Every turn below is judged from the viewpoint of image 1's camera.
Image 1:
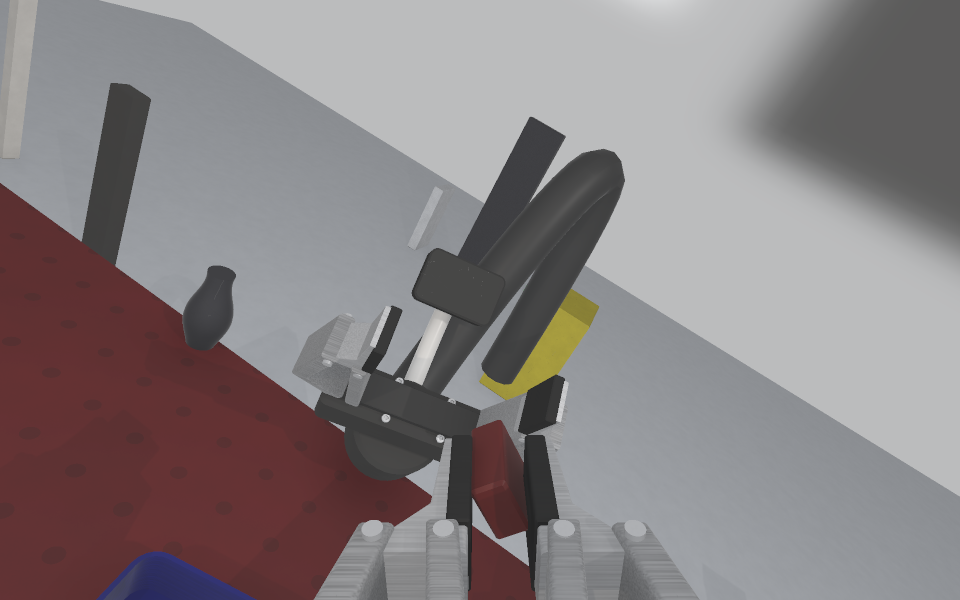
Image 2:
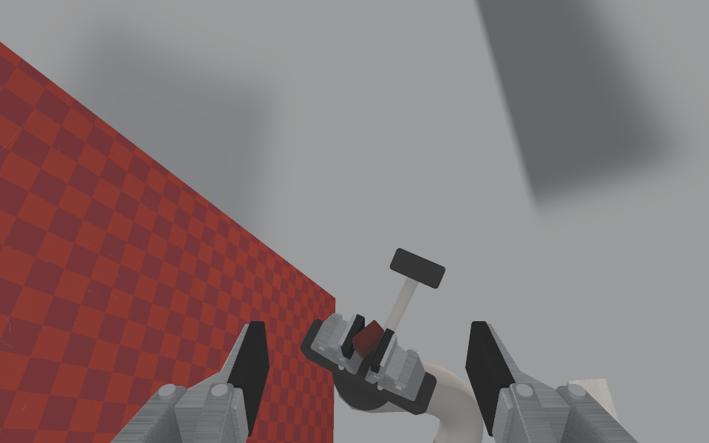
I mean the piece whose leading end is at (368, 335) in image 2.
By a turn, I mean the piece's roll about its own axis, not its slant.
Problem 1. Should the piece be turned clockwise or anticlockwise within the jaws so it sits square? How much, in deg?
Clockwise, 24.2 degrees
